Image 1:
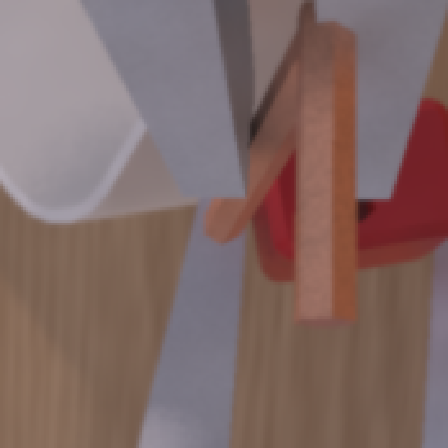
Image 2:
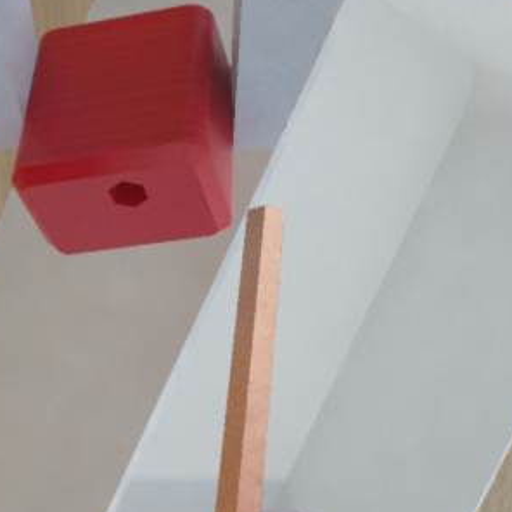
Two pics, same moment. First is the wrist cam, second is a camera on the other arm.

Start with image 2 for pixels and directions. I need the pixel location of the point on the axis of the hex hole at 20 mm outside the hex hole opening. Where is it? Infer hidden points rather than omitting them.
(116, 312)
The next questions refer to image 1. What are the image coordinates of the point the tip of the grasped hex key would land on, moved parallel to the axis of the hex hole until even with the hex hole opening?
(219, 234)
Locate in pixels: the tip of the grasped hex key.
(221, 225)
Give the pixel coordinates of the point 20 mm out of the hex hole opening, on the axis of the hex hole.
(375, 177)
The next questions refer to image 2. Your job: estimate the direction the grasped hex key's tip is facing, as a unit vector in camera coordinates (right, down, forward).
[0.12, -0.81, 0.57]
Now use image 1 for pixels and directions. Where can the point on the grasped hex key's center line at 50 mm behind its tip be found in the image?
(283, 115)
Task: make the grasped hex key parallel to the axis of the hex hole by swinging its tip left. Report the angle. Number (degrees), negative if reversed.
-5
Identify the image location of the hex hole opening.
(356, 202)
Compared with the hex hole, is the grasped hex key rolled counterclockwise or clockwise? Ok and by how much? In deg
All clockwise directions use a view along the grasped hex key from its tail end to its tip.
clockwise, 12 degrees
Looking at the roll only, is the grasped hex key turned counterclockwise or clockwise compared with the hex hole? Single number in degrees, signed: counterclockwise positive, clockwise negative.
-12
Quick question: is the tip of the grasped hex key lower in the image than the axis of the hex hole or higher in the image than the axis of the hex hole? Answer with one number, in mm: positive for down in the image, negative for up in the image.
+5.1
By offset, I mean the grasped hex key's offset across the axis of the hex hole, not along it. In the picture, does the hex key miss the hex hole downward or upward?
It misses downward in the picture.
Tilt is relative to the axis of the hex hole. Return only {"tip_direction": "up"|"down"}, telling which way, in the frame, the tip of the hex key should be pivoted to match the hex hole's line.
{"tip_direction": "up"}
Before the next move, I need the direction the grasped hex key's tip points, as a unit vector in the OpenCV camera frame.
[-0.23, 0.21, 0.95]
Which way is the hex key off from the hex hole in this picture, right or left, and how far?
Left, 19.6 mm
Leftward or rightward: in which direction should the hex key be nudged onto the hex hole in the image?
Rightward
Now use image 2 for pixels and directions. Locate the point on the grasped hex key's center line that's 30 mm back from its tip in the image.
(245, 431)
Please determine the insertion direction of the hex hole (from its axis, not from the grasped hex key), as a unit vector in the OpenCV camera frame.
[0.03, -0.76, 0.64]
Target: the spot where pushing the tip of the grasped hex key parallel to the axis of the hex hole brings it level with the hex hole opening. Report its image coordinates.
(265, 167)
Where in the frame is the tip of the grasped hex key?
(265, 215)
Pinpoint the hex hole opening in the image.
(128, 194)
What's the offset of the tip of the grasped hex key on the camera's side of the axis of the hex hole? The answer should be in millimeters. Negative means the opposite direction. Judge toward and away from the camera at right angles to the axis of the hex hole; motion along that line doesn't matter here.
+7.0
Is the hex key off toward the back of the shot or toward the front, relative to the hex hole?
Toward the front
